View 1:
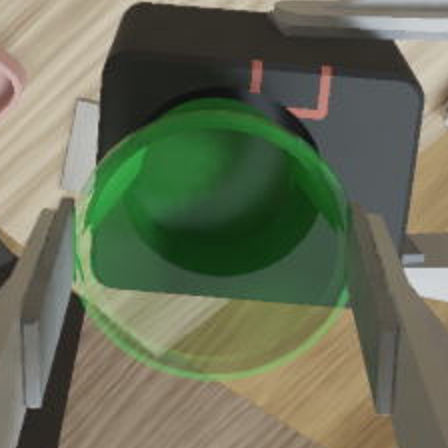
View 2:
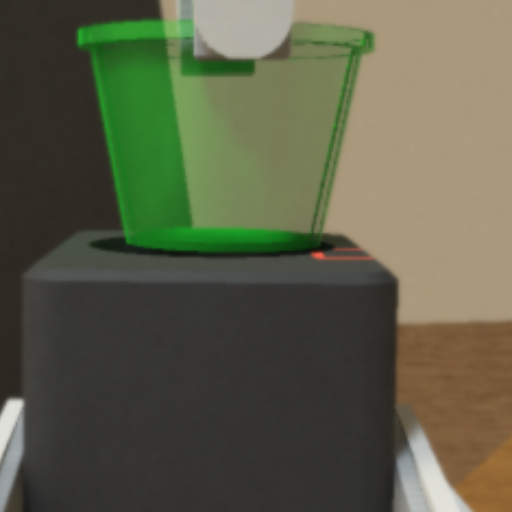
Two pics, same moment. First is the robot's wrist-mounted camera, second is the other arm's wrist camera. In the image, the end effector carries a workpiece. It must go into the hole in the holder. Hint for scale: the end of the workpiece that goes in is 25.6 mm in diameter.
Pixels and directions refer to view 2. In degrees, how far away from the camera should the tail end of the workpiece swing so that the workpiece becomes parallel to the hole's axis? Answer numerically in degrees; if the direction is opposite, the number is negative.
0

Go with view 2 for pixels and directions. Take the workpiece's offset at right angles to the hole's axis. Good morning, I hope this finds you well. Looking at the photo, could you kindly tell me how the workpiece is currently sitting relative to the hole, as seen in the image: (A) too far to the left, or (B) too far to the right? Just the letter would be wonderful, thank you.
B

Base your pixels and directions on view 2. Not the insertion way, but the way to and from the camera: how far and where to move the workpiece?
1.3 mm closer to the camera

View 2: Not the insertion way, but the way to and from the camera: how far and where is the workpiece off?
1.3 mm too far from the camera
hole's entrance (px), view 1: (222, 183)
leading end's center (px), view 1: (214, 174)
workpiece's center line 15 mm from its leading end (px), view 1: (214, 214)
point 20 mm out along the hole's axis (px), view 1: (222, 239)
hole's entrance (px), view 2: (211, 244)
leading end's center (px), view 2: (223, 242)
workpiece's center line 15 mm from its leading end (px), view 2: (224, 128)
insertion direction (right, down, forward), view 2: [-0.01, 1.00, 0.07]
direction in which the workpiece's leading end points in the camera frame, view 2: [-0.01, 1.00, 0.07]
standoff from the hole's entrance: 0.2 mm
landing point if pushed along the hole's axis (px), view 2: (223, 243)
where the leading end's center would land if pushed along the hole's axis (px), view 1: (214, 174)

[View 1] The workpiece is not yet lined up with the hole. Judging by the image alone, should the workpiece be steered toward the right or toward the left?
Toward the right

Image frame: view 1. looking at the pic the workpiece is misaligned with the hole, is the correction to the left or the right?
to the right
